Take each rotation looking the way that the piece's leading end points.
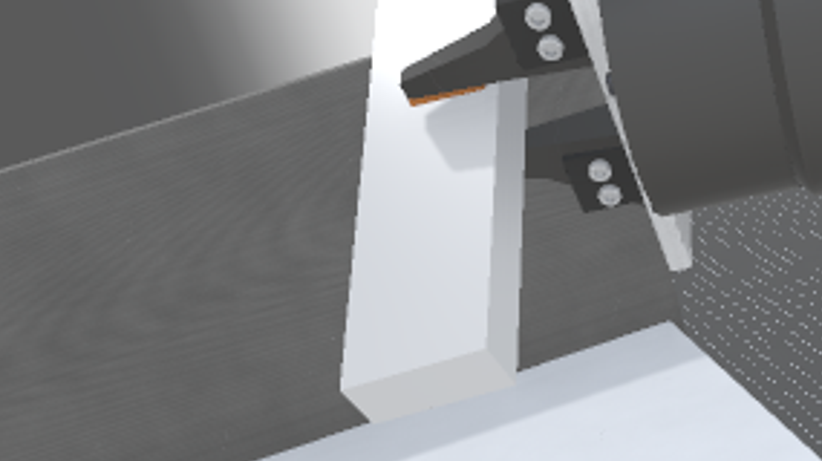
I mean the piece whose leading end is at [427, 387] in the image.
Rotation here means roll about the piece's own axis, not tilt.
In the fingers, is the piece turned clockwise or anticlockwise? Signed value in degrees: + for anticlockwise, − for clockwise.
-7
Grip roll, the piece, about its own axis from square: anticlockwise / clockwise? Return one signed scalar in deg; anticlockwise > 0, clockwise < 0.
-7
